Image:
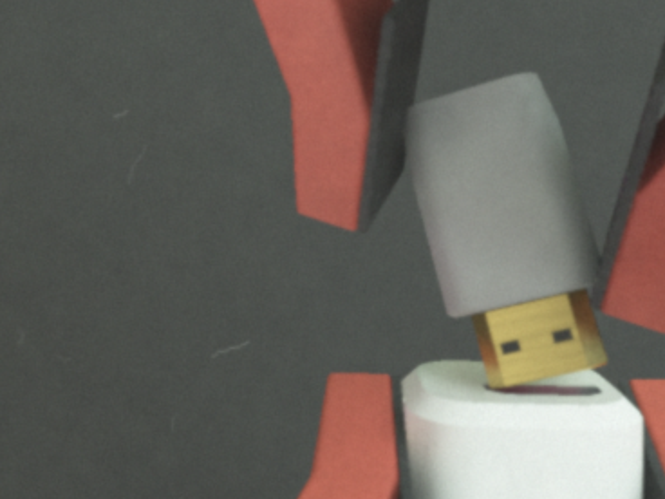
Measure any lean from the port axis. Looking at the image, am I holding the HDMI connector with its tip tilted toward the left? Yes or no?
No
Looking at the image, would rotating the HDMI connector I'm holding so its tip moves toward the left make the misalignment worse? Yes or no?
No
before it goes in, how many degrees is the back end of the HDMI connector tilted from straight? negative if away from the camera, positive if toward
-8°
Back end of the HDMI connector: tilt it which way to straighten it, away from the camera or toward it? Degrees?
Toward the camera, 8°
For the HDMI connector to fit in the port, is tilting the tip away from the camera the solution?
Yes
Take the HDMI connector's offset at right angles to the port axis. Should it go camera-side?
No.
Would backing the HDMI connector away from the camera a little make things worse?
No
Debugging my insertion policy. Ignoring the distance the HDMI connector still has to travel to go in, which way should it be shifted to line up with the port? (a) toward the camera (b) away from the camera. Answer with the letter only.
b
